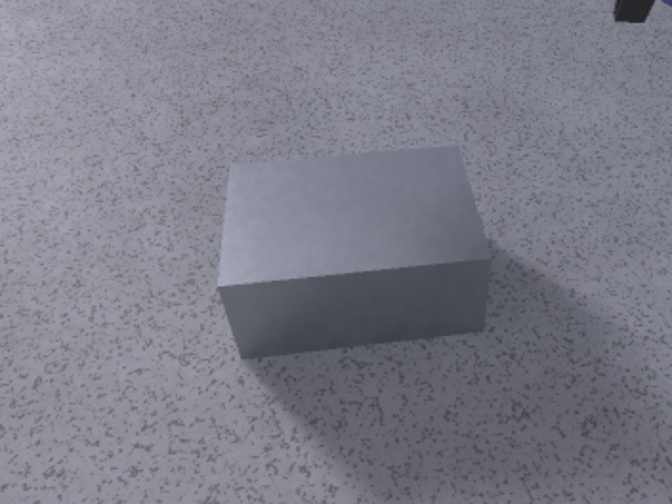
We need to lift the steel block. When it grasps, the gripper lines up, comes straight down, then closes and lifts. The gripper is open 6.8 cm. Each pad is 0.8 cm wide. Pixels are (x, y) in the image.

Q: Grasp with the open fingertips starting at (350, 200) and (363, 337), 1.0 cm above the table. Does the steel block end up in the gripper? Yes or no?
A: Yes
